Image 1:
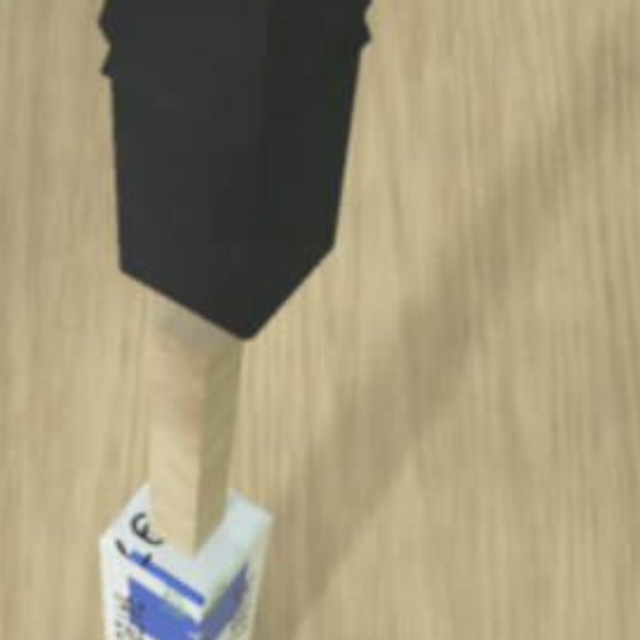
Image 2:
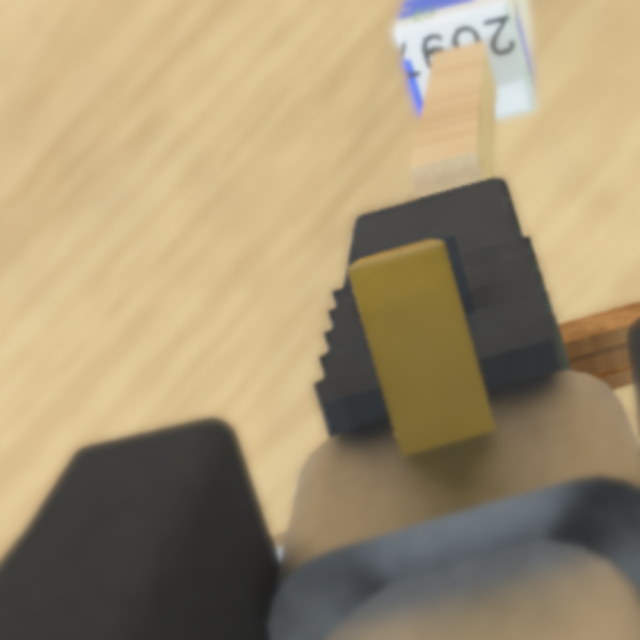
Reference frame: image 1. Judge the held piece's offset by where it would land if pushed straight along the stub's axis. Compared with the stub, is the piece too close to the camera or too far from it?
Too close

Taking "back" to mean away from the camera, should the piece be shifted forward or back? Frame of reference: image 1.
back

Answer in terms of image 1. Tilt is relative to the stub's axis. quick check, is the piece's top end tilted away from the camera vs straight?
yes

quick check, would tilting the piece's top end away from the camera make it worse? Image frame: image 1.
yes

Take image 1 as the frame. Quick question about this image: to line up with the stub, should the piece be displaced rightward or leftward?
It should be displaced leftward.

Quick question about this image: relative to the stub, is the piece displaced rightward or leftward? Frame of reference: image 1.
It's displaced rightward.

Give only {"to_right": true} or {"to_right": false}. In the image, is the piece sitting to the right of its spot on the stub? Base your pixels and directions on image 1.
{"to_right": true}
